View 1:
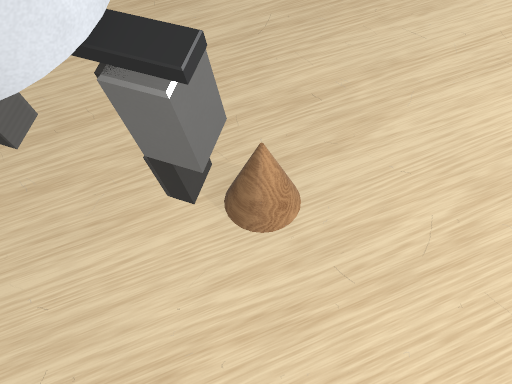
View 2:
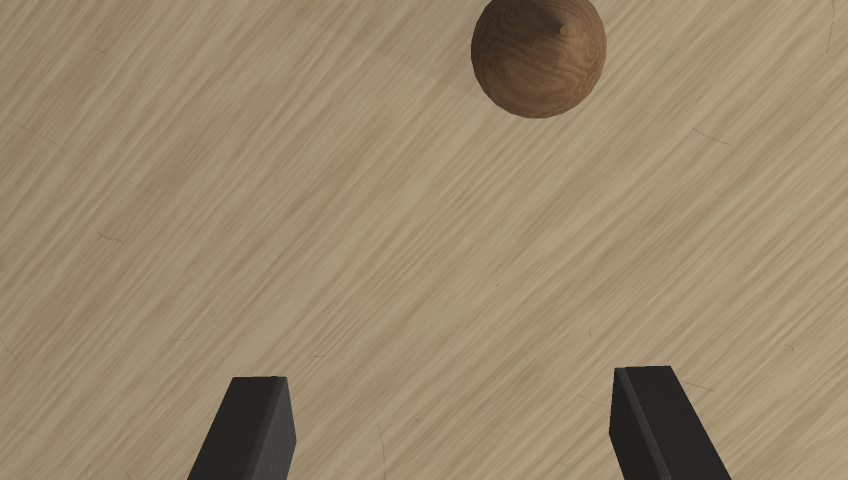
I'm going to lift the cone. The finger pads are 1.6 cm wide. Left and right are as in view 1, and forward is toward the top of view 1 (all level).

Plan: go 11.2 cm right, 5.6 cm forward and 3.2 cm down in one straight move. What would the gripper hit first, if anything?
Nothing
